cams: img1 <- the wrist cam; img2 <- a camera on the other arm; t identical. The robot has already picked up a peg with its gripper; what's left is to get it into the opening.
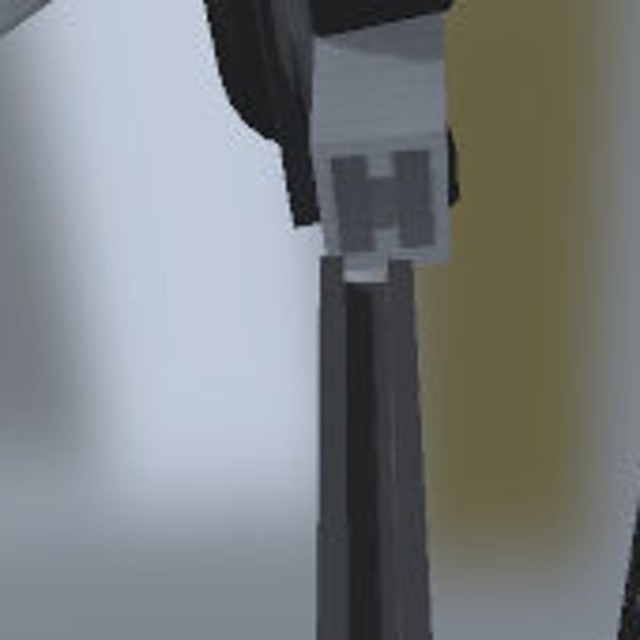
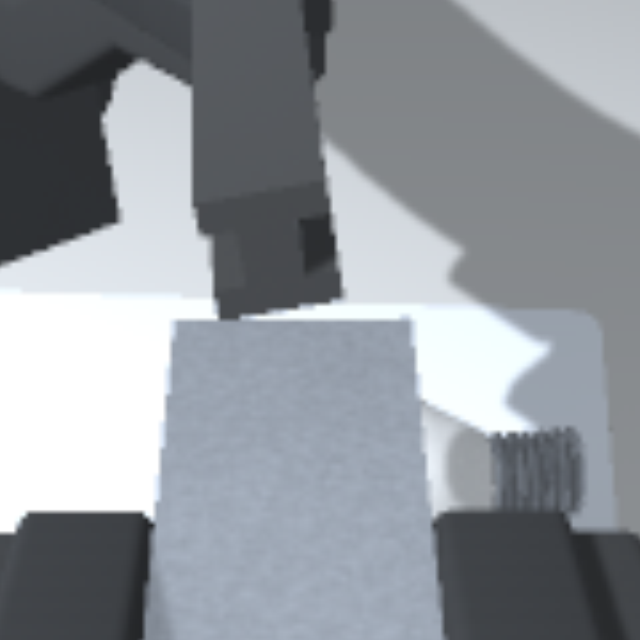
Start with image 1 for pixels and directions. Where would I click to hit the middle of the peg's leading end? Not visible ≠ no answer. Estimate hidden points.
[363, 302]
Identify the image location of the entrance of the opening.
[383, 206]
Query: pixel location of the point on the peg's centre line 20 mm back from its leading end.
[366, 446]
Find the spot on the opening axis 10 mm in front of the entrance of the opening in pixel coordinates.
[383, 272]
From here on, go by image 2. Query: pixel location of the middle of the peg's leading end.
[270, 253]
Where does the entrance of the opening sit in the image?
[292, 417]
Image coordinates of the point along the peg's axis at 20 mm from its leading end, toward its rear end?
[260, 125]
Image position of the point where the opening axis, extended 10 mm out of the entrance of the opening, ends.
[292, 326]
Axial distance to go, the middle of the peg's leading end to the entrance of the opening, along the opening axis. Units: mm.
16.1 mm
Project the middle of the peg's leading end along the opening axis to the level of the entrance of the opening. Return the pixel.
[268, 393]
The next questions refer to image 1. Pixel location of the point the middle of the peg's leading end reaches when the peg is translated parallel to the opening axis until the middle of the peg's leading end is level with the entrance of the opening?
[365, 194]
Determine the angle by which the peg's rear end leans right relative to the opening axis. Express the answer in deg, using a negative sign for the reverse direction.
1
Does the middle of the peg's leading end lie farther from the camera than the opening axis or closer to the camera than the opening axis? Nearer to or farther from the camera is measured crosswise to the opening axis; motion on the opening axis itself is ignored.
Closer
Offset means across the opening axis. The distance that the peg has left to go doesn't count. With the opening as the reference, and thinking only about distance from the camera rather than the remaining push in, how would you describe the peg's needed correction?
Further from the camera
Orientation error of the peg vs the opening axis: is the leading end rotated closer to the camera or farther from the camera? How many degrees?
3° farther
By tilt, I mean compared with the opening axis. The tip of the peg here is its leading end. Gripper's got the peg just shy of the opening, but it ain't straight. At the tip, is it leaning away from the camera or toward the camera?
Away
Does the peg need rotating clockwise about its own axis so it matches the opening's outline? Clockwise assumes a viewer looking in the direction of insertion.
No
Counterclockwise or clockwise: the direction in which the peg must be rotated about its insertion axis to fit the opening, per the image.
counterclockwise
